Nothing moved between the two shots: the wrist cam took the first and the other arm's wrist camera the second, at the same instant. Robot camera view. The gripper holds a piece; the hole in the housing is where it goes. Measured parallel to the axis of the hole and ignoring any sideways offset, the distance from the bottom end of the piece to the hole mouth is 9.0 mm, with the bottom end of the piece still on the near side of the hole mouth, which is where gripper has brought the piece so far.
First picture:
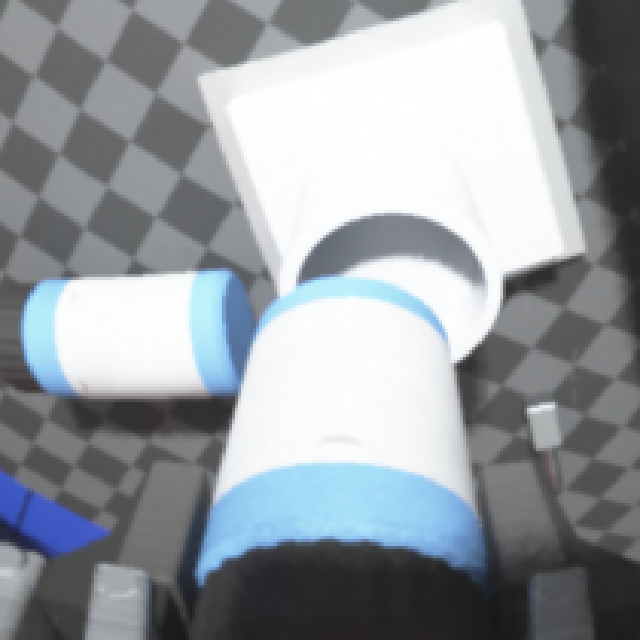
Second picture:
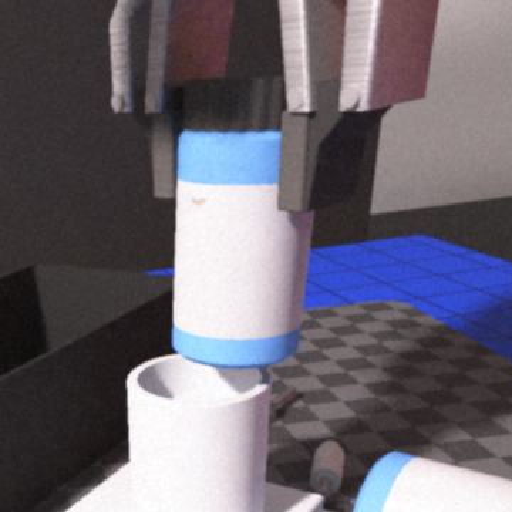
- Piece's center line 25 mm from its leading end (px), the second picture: x=239, y=271

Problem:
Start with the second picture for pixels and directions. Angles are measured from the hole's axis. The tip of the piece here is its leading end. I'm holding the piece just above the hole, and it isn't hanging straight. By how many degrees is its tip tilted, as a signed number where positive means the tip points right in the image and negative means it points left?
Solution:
-2°
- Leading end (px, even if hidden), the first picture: x=352, y=349
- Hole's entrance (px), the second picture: x=198, y=376
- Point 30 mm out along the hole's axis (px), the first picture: x=397, y=379
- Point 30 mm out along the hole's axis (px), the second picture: x=199, y=286
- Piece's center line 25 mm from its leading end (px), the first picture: x=349, y=429
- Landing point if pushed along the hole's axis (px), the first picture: x=352, y=326
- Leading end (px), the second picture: x=234, y=350
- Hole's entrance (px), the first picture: x=391, y=296
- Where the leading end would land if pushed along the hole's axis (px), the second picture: x=233, y=376
